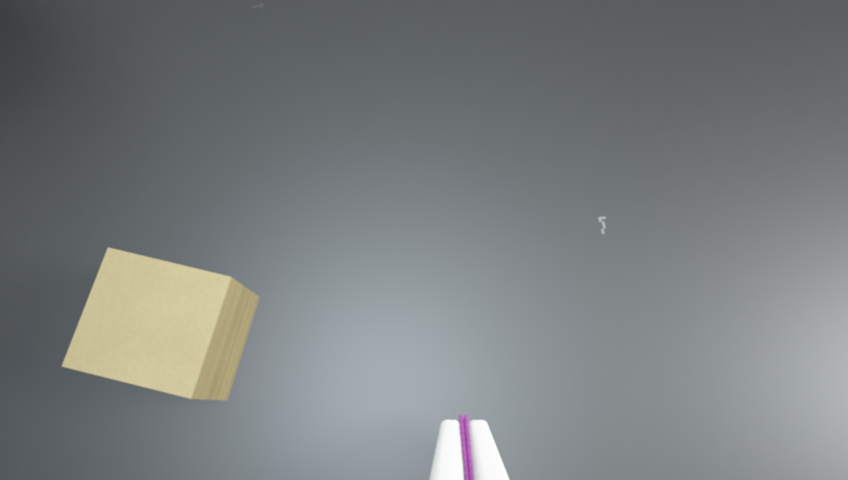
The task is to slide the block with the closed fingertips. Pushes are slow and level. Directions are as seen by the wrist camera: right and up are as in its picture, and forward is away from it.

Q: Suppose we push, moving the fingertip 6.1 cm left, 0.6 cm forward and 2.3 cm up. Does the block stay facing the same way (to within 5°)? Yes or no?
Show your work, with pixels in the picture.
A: The push goes from [461, 444] to [195, 335].
In the picture, it goes mostly left.
The center of mass is at [170, 328]. Projected to the push's height, it's at [180, 331].
The push's line passes through the center of mass.
Pushing left, through the center of mass, slides it with almost no turn.
Answer: Yes
